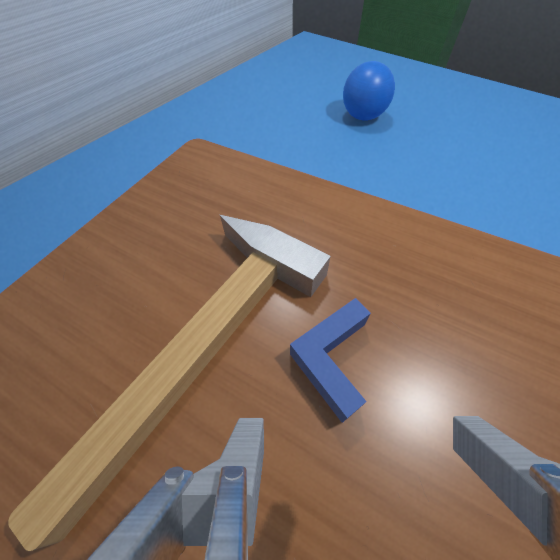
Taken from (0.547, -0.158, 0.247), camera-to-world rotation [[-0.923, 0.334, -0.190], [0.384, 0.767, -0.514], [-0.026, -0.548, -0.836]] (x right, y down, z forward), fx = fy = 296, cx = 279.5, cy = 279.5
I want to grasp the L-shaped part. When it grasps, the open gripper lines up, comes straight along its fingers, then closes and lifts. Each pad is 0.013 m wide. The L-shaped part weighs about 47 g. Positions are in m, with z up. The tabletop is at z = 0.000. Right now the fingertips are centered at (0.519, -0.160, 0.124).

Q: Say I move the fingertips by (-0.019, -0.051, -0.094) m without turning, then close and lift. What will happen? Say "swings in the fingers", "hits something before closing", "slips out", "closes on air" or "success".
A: closes on air

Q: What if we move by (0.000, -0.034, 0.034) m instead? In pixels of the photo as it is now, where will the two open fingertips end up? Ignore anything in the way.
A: (220, 318) and (429, 314)

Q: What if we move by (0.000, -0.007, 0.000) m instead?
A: (257, 416) and (440, 414)

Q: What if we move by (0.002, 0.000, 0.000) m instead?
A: (257, 437) and (447, 436)

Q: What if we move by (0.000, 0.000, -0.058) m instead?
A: (271, 447) and (402, 445)
